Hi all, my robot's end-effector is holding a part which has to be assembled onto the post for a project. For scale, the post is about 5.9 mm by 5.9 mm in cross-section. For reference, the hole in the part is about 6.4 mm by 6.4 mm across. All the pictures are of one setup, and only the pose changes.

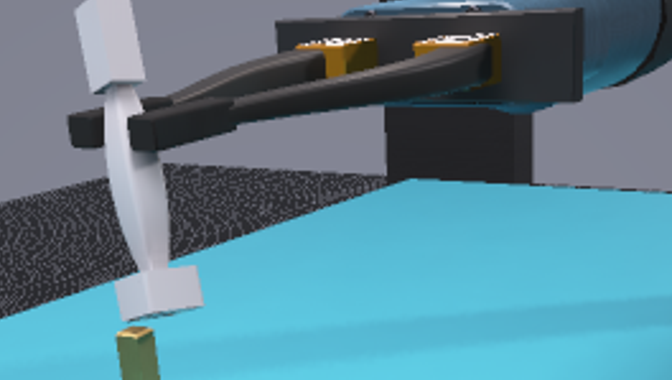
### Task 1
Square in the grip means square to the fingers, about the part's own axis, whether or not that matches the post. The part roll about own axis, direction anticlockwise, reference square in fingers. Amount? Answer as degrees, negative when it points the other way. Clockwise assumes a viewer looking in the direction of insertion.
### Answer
-14
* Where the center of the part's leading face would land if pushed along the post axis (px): (165, 328)
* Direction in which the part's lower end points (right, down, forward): [0.19, 0.98, 0.08]

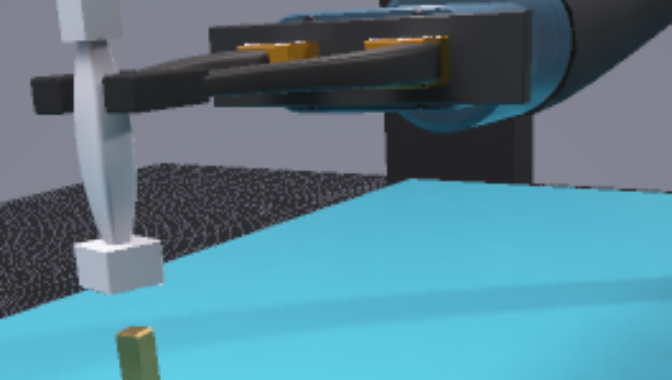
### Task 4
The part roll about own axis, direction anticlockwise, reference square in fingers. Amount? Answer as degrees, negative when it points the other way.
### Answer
-21
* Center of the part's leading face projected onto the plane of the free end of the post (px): (128, 331)
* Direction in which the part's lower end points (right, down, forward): [0.06, 0.93, 0.37]
